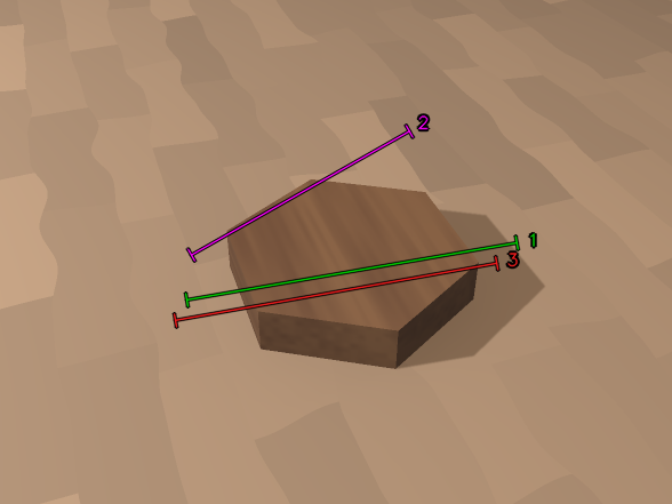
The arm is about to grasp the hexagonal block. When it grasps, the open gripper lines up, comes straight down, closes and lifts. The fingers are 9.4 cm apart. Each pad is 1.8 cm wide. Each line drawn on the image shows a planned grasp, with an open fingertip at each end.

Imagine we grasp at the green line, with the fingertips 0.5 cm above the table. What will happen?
It's held firmly, and lifts cleanly.
